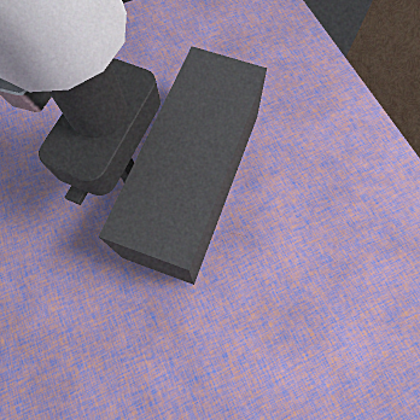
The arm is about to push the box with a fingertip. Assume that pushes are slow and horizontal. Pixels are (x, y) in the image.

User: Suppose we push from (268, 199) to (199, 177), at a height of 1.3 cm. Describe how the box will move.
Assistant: It slides along with almost no turn.

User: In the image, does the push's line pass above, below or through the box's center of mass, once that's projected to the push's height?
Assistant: Through it

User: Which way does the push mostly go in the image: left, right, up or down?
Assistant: left
